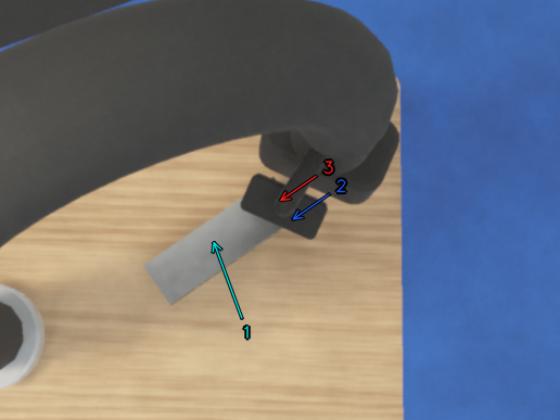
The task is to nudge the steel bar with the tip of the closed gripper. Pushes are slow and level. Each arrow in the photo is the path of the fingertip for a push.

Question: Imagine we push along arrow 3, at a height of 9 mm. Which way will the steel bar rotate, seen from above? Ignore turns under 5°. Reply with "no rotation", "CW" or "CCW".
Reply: no rotation
